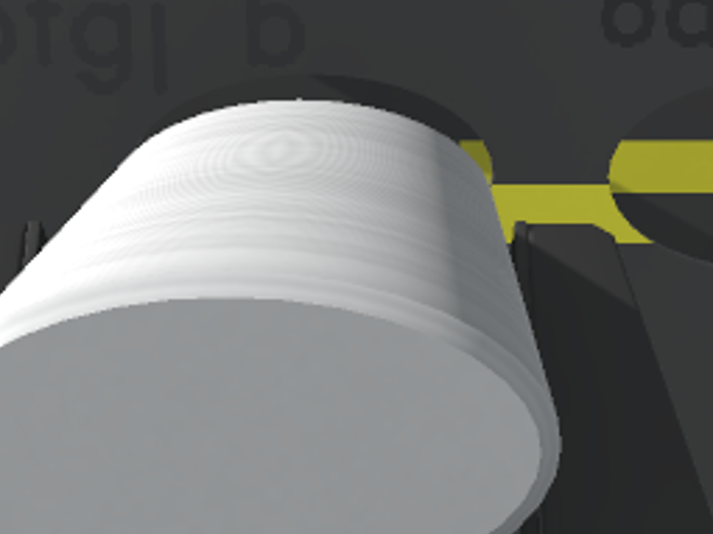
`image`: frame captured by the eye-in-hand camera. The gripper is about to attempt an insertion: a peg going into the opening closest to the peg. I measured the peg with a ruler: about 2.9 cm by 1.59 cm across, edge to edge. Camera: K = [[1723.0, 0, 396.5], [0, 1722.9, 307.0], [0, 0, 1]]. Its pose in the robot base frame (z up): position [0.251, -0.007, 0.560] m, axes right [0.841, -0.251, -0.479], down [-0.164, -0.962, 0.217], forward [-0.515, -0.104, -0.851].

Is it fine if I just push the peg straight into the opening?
Yes. It's lined up and straight, so push it straight in.
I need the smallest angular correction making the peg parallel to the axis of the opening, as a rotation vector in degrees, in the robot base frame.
[0, 0, 0]
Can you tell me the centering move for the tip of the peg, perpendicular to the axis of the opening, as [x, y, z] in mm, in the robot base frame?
[0.3, 0.2, -0.1]
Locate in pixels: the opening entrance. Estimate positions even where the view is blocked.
[311, 176]
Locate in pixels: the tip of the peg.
[301, 202]
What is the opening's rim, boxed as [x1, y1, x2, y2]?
[131, 75, 490, 274]
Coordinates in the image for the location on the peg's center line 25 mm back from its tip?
[279, 277]
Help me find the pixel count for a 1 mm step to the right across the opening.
12.2
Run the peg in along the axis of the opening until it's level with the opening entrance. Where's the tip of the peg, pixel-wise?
[308, 179]
